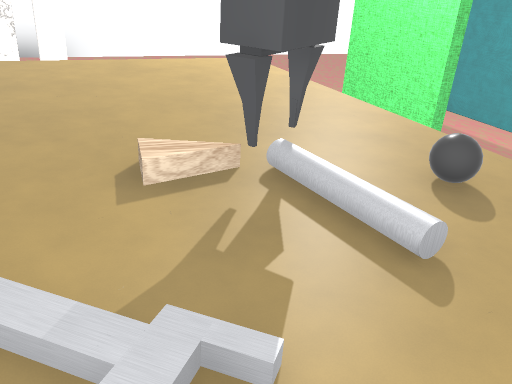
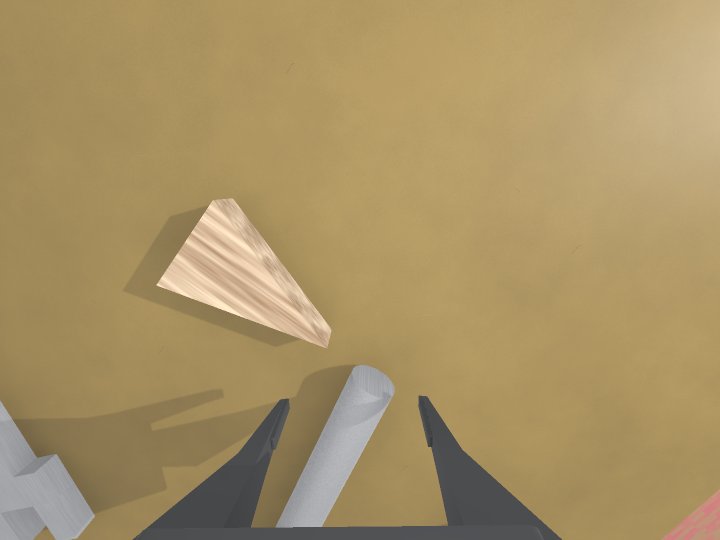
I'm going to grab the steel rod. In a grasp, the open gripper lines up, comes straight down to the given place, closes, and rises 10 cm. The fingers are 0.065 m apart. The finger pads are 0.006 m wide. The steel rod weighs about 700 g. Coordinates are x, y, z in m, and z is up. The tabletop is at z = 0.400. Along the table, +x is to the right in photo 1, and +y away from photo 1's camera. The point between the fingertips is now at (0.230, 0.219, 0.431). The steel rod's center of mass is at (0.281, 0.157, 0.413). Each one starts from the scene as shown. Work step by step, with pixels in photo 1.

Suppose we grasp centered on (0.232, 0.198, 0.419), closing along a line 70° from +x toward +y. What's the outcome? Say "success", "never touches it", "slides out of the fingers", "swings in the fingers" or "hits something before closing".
Open fingertips: (262, 171) and (286, 146)
Their height above the table: 0.019 m
Way in: a finger hits the steel rod at (284, 139).
Answer: hits something before closing

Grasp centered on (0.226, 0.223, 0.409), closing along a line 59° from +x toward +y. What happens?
Open fingertips: (248, 168) and (284, 148)
Their height above the table: 0.009 m
Way in: clear.
The fingers overlap it by 0.015 m from their tips.
They meet a corner or a slope.
That's too steep for friction to hold.
Answer: It slips out as the fingers close.
